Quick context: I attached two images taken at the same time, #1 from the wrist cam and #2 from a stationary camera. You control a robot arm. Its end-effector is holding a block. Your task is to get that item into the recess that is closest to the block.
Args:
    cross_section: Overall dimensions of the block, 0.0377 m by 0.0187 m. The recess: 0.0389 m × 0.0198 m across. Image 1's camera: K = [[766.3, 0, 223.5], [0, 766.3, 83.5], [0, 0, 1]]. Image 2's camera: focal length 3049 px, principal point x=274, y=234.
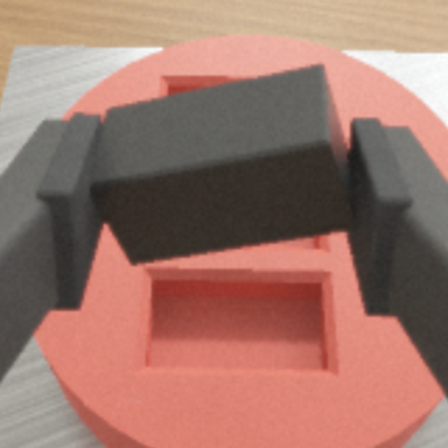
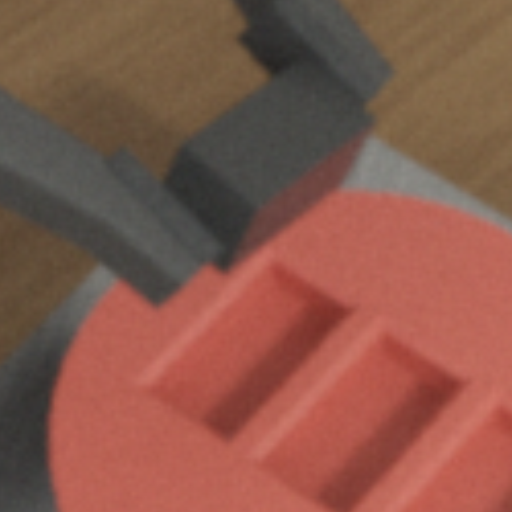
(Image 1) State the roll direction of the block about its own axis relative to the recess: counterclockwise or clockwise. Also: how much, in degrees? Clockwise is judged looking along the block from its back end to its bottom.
0°
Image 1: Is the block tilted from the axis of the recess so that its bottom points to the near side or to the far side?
near side
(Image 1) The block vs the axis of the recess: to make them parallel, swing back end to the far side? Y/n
no
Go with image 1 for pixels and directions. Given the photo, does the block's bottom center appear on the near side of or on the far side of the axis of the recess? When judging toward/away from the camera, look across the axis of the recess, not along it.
far side
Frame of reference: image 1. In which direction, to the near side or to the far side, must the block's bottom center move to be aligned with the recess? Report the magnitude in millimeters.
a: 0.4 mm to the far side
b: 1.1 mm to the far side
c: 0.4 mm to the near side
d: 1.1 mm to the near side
d
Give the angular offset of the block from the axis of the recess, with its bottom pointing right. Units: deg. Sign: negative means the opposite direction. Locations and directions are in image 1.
18
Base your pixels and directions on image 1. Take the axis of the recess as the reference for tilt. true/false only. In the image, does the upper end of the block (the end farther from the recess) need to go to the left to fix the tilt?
false
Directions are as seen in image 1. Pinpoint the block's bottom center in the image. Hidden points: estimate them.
x=243, y=207
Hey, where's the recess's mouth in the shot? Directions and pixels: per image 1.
x=237, y=320
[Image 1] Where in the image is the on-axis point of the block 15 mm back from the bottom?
x=216, y=145
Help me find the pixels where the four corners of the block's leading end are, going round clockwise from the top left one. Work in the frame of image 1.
x=149, y=187, x=345, y=152, x=353, y=230, x=136, y=264
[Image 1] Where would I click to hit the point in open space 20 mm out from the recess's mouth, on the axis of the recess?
x=239, y=281
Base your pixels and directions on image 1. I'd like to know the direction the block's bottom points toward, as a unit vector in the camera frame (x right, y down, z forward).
[0.29, 0.75, 0.59]
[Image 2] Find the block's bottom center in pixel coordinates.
x=246, y=200
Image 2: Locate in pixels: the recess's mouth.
x=249, y=341
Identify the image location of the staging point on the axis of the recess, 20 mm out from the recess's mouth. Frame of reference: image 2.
x=246, y=283
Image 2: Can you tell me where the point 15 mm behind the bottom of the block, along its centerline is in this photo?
x=273, y=147
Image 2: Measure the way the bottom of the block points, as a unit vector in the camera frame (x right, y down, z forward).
[-0.34, 0.63, 0.70]
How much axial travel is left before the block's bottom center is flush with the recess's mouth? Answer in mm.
47.6 mm
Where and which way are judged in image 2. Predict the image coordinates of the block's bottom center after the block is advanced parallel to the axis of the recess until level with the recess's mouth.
x=254, y=344
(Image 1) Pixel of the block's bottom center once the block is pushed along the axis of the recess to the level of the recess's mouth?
x=237, y=315
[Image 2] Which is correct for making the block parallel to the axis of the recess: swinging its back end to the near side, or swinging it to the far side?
near side
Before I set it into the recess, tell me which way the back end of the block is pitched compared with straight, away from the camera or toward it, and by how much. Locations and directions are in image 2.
Away from the camera by 5°
